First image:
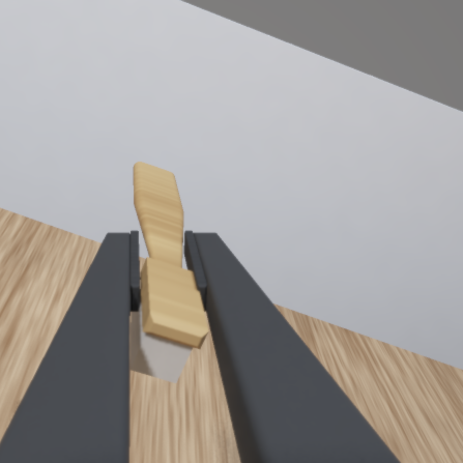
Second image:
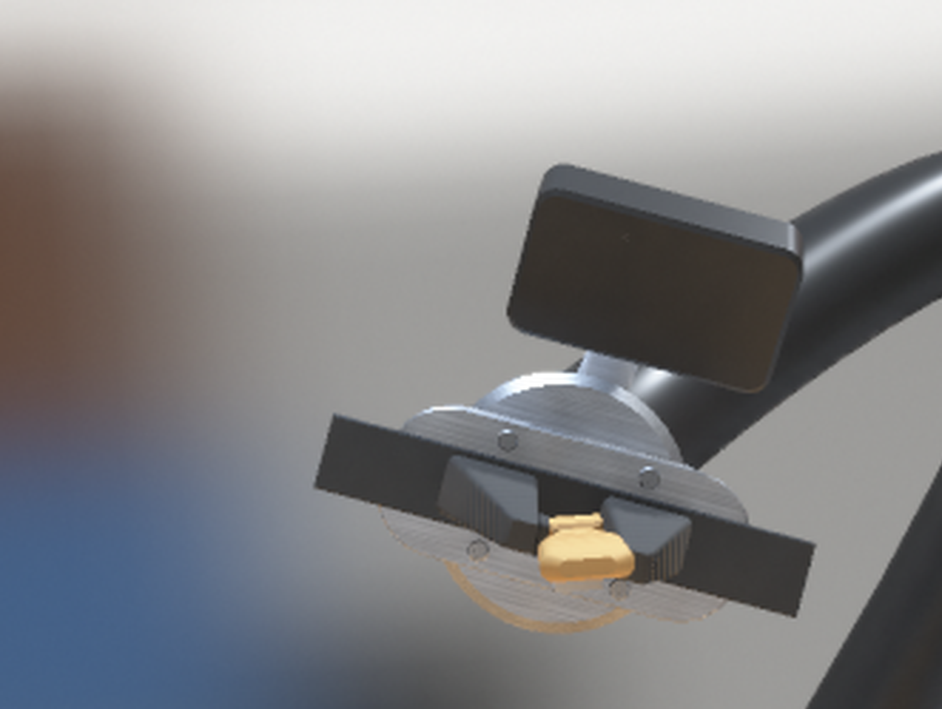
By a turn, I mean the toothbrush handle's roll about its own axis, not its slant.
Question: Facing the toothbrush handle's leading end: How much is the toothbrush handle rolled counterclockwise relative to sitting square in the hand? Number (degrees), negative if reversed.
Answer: 20
